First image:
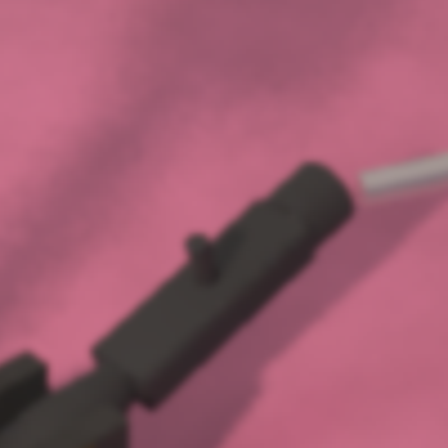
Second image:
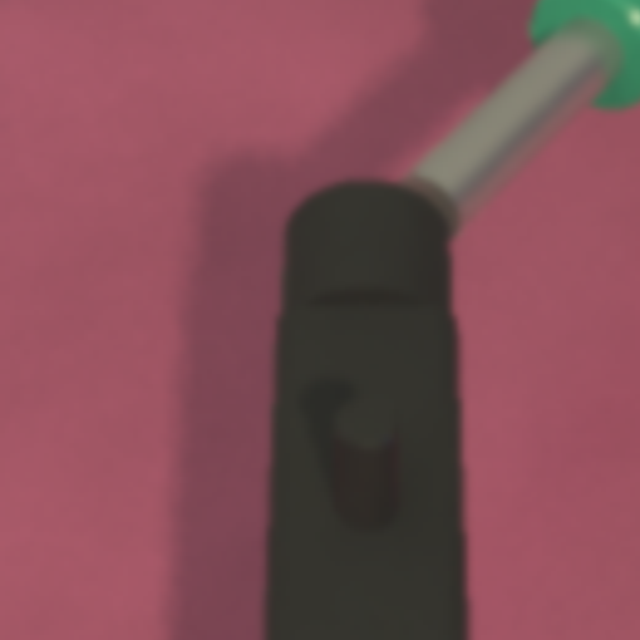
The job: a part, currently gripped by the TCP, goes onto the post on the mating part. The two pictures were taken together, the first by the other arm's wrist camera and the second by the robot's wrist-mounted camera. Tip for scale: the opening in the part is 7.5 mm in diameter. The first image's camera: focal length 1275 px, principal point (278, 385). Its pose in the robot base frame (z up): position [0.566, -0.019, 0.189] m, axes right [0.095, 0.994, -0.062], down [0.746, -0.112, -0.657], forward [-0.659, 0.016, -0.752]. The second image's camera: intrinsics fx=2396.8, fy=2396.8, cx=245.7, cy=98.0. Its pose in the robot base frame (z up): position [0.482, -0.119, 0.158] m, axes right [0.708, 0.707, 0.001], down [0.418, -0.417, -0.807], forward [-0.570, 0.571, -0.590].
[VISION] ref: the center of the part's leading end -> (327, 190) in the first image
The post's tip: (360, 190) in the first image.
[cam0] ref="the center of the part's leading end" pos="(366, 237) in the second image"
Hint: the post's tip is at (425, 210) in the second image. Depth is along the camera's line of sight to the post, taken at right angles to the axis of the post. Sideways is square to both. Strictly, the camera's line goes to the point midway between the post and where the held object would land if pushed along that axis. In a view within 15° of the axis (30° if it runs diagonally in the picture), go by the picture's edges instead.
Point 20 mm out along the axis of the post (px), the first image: (258, 213)
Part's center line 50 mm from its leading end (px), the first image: (144, 359)
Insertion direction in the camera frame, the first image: [0.96, -0.24, 0.13]
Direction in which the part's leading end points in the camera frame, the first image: [0.66, -0.65, 0.38]
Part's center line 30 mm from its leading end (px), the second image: (366, 523)
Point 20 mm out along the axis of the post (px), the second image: (293, 340)
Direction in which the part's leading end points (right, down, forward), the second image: [0.04, -0.67, 0.74]
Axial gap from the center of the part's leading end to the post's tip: 5.9 mm
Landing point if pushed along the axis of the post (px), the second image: (404, 201)
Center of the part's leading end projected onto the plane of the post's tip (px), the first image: (357, 183)

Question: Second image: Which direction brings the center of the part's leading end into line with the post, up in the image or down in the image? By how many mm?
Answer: Down, 1.8 mm

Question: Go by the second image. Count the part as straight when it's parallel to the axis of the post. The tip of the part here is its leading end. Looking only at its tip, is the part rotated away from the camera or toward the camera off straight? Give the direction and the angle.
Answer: Away from the camera, 14°

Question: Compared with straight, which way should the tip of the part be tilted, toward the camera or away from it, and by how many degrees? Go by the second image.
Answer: Toward the camera, 14°

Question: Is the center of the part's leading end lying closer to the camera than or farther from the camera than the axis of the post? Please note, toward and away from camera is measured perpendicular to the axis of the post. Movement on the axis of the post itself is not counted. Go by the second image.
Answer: Farther

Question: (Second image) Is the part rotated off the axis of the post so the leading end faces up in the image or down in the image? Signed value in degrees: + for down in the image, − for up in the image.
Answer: -31

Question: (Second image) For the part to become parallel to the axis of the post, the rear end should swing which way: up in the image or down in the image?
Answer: Up

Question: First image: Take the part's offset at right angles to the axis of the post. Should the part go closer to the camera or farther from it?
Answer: Closer

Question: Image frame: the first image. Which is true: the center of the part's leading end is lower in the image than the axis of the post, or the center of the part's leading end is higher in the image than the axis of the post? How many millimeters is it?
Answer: Higher, 1.5 mm

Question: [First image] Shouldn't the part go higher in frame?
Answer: No

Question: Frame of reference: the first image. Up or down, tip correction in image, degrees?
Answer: Down 26°

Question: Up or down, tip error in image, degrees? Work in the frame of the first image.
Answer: Up 26°
